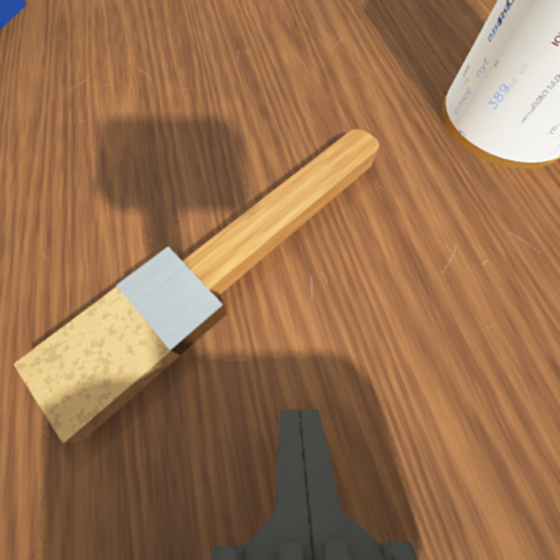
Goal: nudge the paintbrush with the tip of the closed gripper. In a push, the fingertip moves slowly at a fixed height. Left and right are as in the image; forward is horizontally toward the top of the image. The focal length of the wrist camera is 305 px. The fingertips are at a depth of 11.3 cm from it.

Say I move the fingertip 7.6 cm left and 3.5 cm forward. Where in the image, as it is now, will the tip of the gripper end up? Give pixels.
(113, 325)

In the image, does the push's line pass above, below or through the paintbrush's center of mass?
Below it

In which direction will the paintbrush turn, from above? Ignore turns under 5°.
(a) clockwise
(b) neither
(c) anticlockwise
a
